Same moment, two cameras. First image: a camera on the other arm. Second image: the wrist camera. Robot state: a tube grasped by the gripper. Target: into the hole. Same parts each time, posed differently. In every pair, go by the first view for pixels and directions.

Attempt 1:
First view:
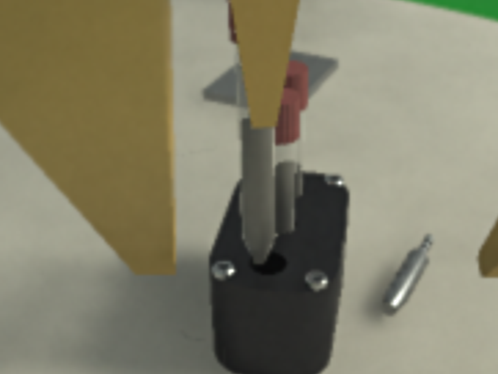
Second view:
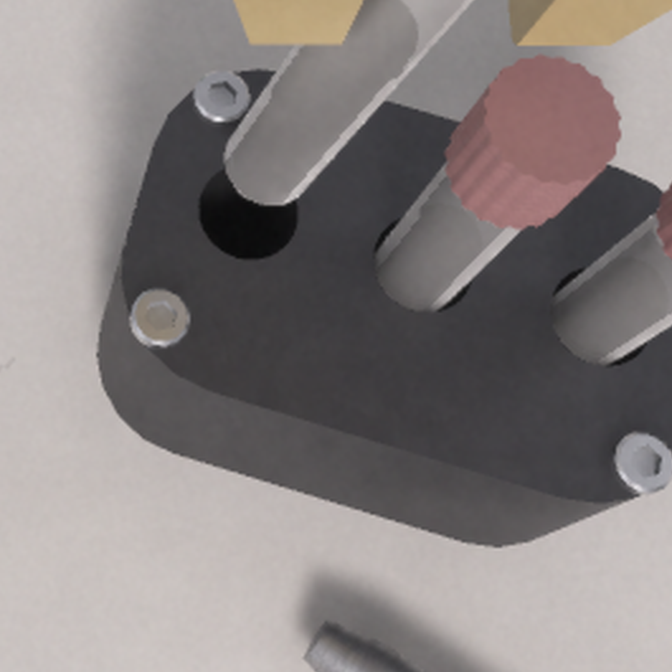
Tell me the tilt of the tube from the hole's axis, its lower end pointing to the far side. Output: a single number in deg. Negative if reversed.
-5
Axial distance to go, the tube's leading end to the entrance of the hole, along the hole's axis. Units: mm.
0 mm

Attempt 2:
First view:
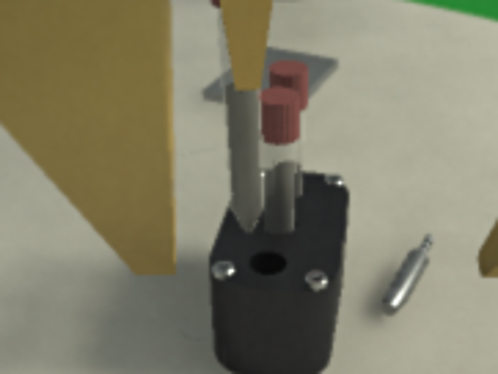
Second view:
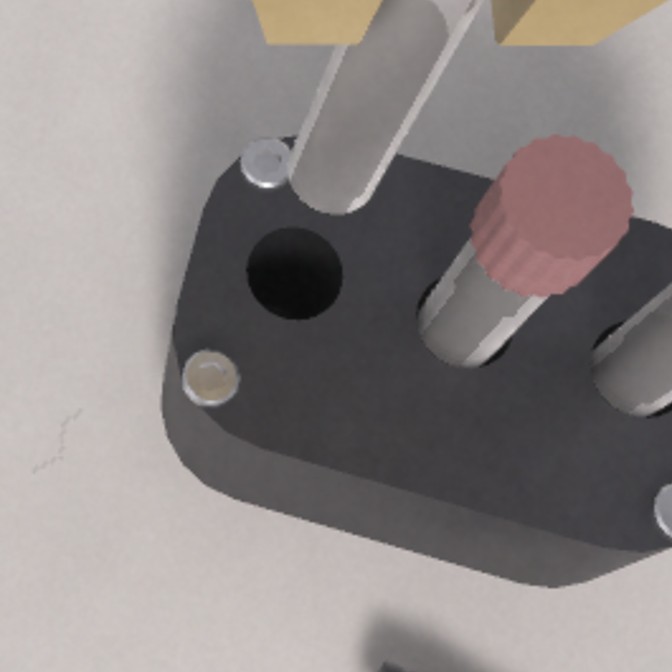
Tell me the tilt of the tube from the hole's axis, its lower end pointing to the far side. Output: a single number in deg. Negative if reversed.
-2
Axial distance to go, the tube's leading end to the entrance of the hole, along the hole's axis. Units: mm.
10 mm

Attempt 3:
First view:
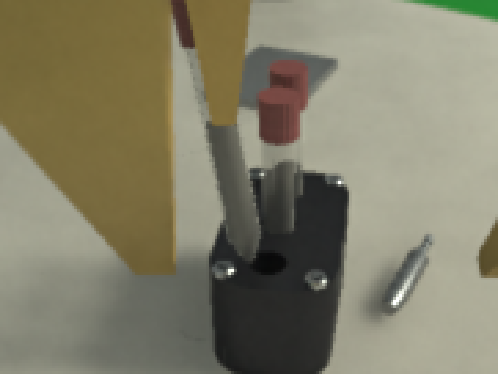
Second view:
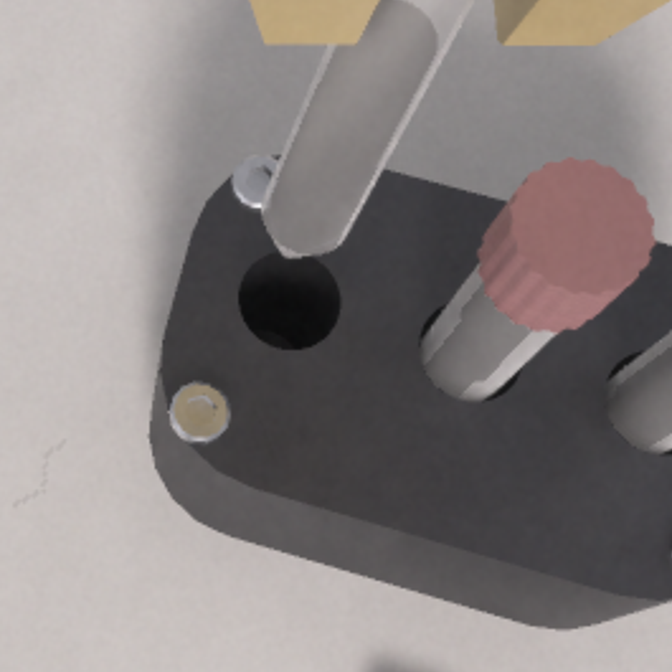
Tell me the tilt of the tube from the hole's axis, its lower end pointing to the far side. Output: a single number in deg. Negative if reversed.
-5
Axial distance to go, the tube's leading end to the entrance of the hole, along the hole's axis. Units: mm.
1 mm

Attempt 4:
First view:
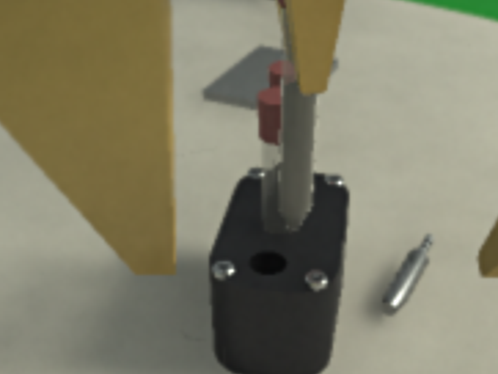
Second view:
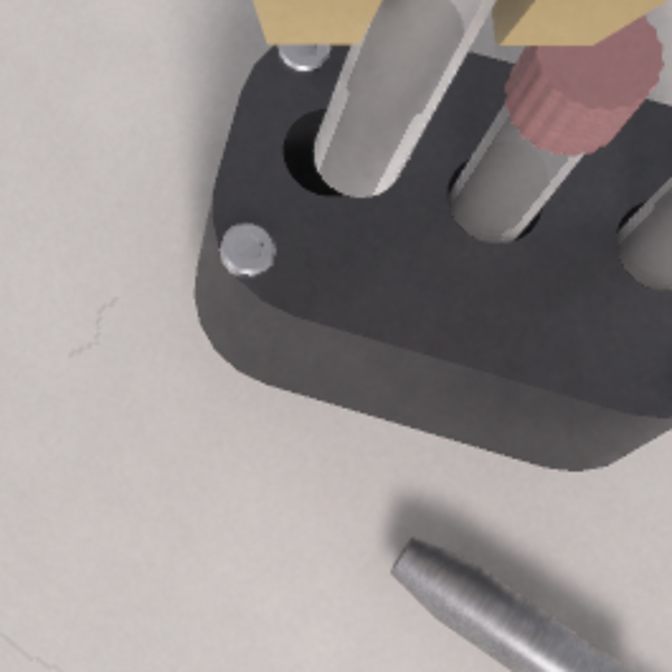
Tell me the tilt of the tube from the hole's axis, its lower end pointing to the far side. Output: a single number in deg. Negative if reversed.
0
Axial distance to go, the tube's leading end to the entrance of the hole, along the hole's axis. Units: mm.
11 mm

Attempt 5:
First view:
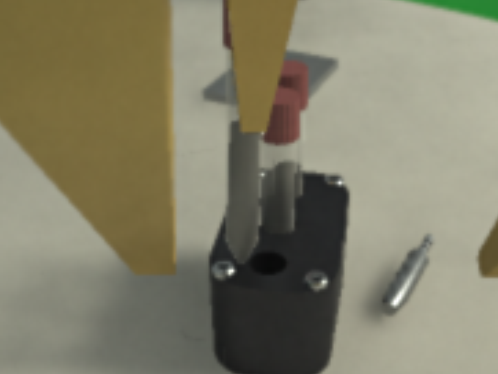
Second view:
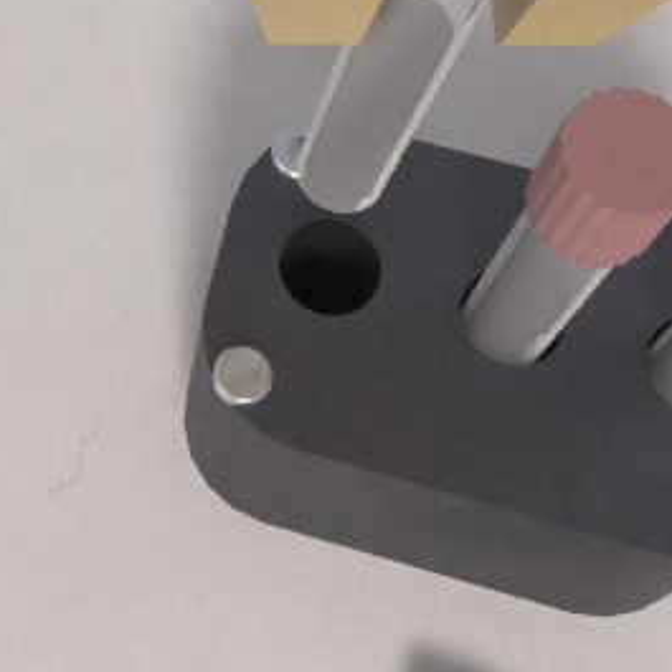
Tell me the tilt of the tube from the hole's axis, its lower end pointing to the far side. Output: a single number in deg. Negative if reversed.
-1
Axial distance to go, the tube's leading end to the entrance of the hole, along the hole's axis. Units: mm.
1 mm

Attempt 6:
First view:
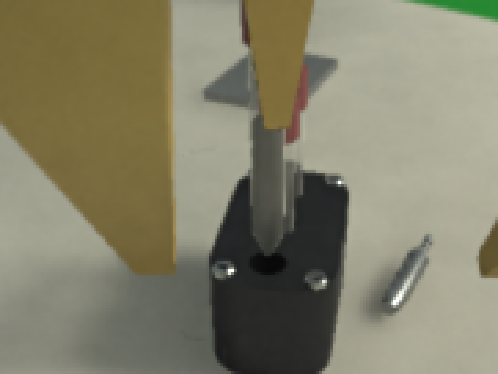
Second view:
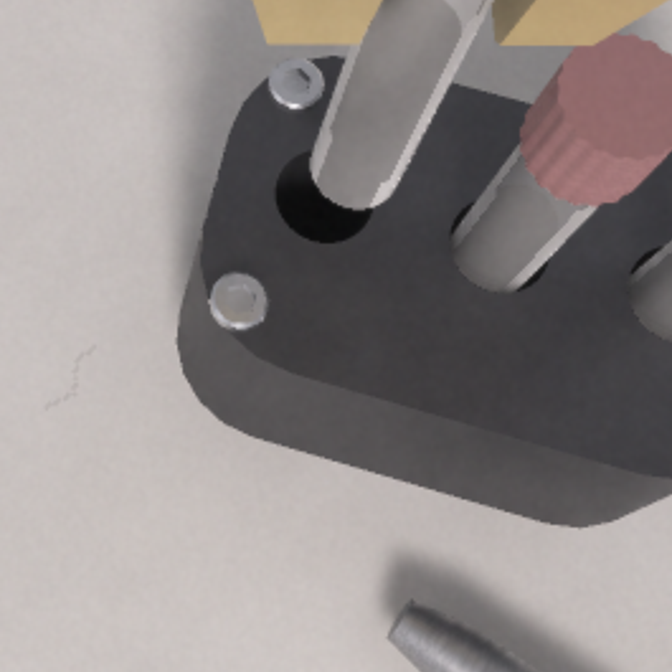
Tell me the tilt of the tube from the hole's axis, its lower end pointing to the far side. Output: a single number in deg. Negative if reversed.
1
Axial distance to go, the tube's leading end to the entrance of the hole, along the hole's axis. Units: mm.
2 mm
